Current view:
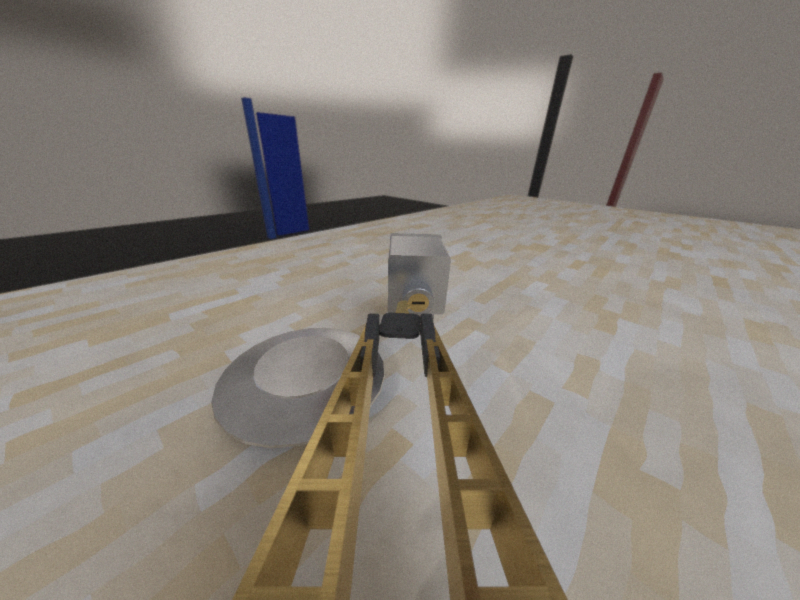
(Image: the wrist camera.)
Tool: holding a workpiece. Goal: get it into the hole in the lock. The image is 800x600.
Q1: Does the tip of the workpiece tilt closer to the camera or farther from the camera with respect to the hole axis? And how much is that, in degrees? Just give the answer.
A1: farther, 1.1 degrees
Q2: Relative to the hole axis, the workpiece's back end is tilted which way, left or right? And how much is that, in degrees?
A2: left, 5.8 degrees
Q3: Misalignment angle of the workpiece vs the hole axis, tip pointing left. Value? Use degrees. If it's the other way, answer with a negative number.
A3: -5.8
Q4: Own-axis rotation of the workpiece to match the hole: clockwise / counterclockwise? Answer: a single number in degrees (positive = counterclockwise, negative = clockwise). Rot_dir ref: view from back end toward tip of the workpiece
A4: -1.8
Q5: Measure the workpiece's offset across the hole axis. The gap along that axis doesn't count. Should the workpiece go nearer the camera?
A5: No
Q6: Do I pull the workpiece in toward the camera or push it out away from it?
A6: Push it out away from the camera, 3 mm.
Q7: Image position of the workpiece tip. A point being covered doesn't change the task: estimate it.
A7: (404, 301)
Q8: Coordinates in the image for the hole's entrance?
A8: (418, 302)
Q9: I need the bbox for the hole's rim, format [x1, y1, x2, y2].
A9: [411, 301, 425, 304]
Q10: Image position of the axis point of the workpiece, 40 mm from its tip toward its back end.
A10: (398, 334)
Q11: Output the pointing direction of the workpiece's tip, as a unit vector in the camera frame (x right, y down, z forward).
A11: [0.10, -0.46, 0.88]
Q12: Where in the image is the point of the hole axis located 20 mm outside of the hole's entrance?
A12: (420, 318)
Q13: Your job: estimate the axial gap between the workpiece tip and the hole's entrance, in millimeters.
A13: 2 mm
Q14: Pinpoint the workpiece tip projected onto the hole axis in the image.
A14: (418, 304)
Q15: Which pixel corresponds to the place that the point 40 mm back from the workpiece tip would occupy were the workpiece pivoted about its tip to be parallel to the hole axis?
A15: (405, 335)
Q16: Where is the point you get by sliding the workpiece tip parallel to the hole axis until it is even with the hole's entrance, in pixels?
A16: (404, 300)
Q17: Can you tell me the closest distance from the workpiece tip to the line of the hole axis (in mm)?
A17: 10 mm
